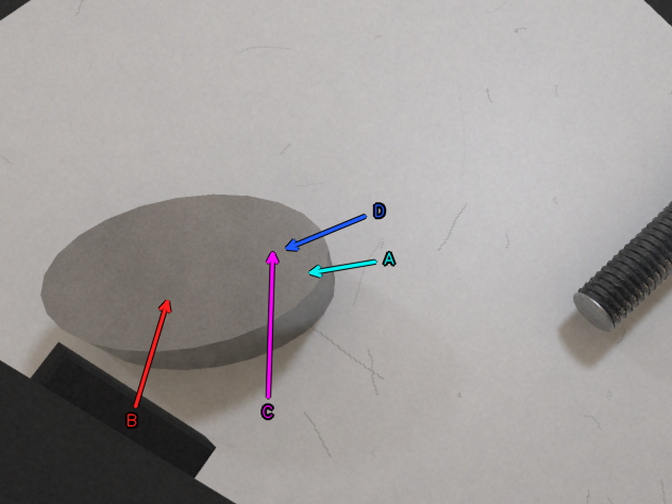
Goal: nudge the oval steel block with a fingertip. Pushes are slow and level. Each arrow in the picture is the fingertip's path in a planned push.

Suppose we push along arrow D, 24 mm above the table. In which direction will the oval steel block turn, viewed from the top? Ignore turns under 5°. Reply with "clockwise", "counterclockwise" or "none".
none
